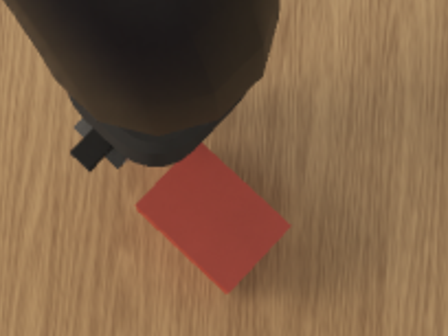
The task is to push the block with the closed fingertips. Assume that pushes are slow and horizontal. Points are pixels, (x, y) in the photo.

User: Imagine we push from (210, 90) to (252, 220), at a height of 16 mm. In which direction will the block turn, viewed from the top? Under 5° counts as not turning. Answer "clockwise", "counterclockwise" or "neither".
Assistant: clockwise
